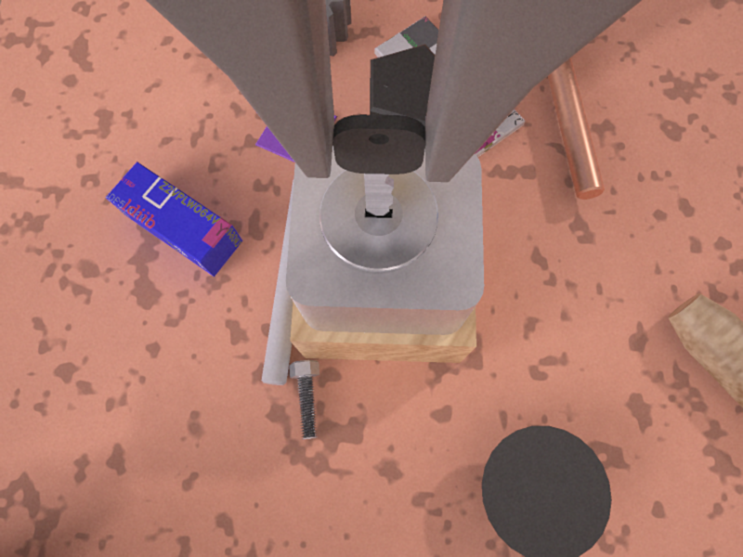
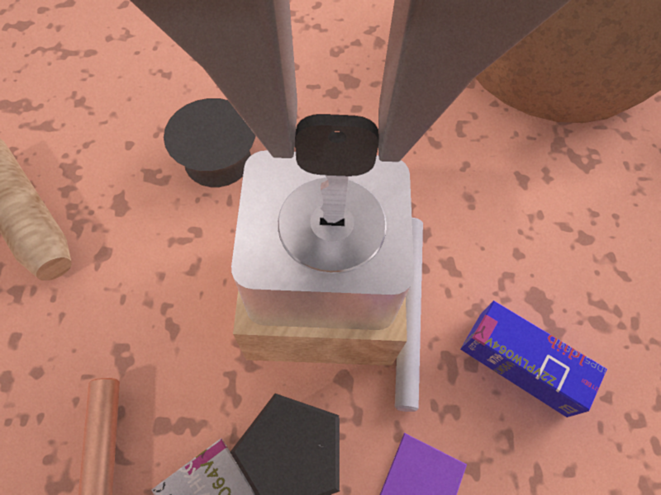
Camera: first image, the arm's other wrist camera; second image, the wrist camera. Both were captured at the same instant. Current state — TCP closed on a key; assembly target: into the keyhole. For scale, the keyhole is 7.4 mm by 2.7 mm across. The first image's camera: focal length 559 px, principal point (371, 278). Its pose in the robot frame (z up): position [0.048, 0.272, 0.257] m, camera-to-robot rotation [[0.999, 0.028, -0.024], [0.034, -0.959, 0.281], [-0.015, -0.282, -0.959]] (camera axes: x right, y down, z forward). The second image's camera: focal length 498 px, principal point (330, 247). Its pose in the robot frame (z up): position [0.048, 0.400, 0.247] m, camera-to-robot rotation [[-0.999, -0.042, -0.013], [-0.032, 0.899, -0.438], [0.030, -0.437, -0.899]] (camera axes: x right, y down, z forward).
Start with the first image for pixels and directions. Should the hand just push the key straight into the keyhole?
Yes. It's lined up and straight, so slide it straight in.
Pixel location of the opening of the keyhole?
(378, 213)
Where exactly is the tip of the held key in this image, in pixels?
(379, 211)
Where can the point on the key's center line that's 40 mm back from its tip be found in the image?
(379, 129)
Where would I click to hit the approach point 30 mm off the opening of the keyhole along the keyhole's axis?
(378, 157)
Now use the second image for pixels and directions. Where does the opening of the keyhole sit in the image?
(332, 221)
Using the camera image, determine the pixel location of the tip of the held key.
(331, 219)
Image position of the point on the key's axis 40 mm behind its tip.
(337, 128)
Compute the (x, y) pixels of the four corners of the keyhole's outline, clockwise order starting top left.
(319, 217), (345, 218), (344, 226), (319, 225)
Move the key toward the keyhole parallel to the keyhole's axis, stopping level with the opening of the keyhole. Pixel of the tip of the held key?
(331, 221)
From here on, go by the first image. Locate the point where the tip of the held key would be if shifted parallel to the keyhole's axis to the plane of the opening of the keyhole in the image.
(379, 213)
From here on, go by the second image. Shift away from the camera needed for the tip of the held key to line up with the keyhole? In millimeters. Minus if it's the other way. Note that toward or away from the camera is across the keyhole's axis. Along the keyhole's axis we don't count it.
-0.1
